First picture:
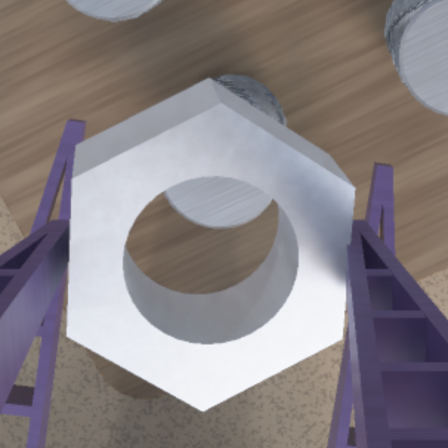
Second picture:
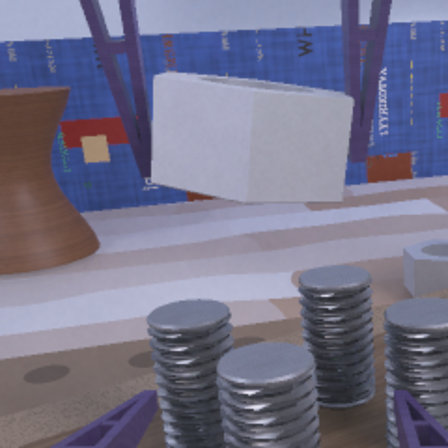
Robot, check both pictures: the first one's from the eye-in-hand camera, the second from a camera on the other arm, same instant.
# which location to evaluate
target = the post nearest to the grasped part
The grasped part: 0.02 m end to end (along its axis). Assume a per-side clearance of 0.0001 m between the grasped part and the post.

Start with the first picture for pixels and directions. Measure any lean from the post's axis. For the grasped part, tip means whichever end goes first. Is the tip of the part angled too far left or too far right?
Too far left
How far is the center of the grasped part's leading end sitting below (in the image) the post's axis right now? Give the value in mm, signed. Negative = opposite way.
-2.1
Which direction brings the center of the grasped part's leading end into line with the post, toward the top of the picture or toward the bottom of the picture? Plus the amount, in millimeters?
2.1 mm down
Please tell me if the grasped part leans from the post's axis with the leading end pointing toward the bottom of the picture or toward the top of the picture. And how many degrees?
1 degree up
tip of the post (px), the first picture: (218, 170)
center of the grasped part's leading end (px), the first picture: (200, 219)
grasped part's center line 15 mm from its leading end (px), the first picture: (208, 249)
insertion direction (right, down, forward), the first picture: [0.00, -0.21, 0.98]
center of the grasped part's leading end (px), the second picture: (249, 183)
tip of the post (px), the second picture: (265, 359)
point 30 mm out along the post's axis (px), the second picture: (253, 234)
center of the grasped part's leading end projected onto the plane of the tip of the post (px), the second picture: (265, 356)
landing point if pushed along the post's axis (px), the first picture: (220, 159)
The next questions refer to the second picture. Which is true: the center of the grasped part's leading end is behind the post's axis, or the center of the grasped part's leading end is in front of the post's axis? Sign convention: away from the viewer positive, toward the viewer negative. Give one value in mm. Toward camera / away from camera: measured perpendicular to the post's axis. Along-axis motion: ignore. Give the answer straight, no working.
2.1
